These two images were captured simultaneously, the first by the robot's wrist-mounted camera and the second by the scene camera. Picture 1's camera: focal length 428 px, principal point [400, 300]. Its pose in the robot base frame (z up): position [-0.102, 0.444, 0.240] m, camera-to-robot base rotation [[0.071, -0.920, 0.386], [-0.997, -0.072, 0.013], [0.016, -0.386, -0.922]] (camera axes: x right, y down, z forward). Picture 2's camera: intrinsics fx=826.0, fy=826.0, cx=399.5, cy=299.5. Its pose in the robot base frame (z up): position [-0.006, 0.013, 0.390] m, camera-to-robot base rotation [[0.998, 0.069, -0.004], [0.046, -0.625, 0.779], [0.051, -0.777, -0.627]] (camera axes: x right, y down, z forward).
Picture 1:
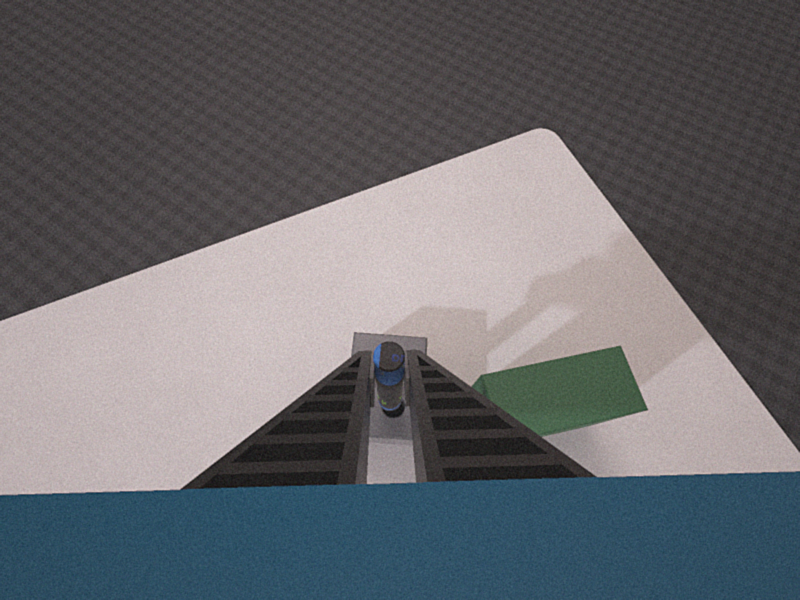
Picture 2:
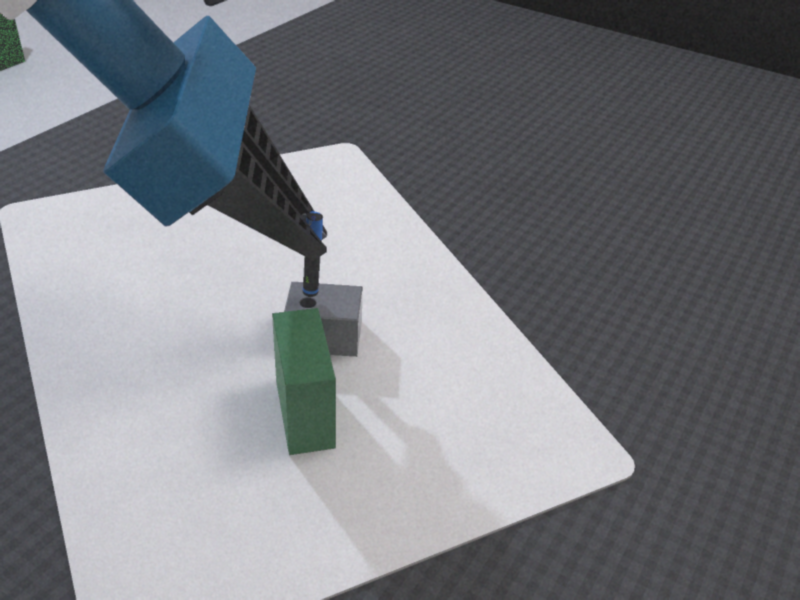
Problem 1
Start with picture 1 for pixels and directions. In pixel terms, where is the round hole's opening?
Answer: [393, 405]
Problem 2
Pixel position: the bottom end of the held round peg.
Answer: [389, 399]
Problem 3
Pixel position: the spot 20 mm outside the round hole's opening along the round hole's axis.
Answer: [393, 398]
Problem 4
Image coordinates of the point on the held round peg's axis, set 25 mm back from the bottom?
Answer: [389, 385]
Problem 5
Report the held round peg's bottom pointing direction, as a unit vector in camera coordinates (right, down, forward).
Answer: [-0.02, 0.44, 0.90]
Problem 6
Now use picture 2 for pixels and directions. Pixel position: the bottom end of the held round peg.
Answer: [310, 292]
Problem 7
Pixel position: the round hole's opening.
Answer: [308, 302]
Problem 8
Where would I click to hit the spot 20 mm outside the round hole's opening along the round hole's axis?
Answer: [307, 279]
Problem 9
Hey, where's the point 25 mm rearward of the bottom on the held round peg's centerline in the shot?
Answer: [312, 263]
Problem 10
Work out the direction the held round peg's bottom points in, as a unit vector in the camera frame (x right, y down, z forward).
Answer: [-0.11, 0.77, 0.62]
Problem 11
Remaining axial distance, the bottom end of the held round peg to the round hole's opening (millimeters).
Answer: 7.2 mm
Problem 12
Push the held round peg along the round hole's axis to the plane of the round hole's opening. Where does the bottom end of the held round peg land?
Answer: [310, 300]
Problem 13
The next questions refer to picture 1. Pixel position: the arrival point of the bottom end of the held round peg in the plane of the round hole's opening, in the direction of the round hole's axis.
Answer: [390, 402]
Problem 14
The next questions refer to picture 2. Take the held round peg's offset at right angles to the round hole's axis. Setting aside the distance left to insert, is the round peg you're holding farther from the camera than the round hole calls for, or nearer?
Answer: Farther
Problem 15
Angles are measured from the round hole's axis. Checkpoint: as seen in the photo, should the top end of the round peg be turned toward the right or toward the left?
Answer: left
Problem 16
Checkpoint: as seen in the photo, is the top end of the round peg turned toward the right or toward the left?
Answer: right
